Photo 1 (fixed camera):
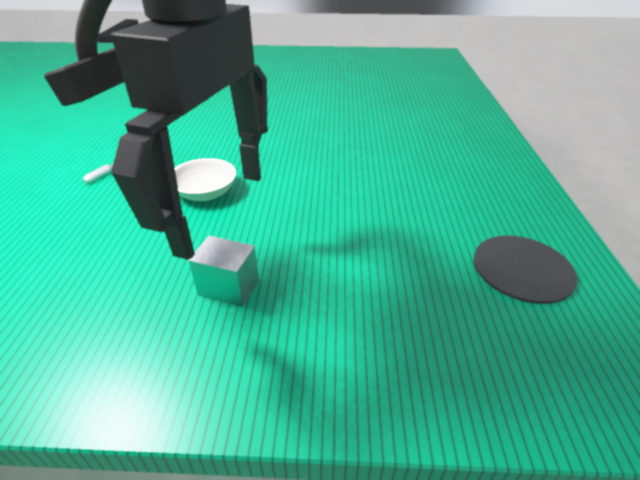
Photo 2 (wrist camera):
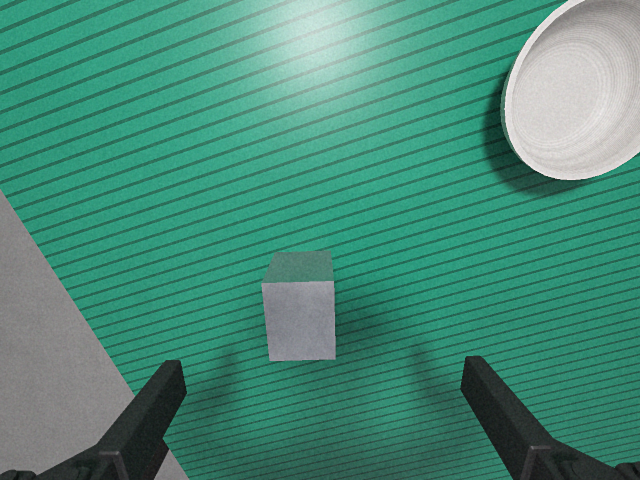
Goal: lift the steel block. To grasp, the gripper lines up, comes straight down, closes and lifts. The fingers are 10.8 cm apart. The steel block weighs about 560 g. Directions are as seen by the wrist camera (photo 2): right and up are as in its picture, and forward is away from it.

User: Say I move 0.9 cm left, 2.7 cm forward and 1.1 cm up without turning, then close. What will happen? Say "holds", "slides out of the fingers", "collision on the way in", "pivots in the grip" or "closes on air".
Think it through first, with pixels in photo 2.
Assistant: Open fingertips: (191, 327) and (414, 323)
Their height above the table: 5.0 cm
Way in: clear.
Between the pads: nothing. They close 0.7 cm short of it.
Answer: closes on air
